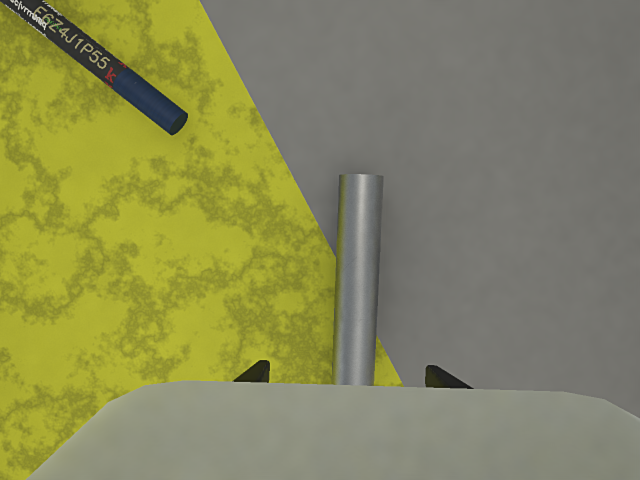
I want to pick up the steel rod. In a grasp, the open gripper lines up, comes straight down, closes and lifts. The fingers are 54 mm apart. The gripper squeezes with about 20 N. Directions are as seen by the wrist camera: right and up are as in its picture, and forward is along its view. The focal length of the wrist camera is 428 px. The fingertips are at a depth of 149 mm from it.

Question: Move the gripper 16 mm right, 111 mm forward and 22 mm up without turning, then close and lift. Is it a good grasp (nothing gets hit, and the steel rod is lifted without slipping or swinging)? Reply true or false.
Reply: true
